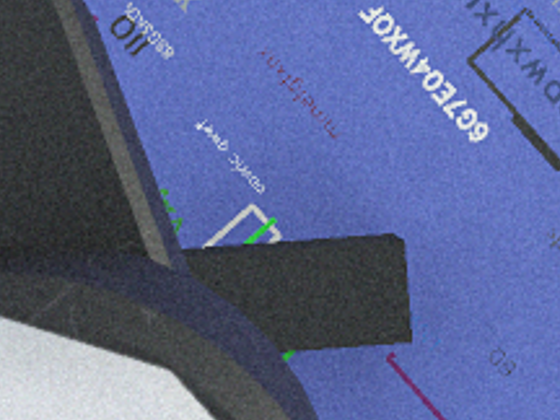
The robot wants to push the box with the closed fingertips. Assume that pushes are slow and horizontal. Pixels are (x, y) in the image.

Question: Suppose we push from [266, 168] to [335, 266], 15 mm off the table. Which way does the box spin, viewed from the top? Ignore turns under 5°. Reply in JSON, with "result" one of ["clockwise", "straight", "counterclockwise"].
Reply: {"result": "clockwise"}
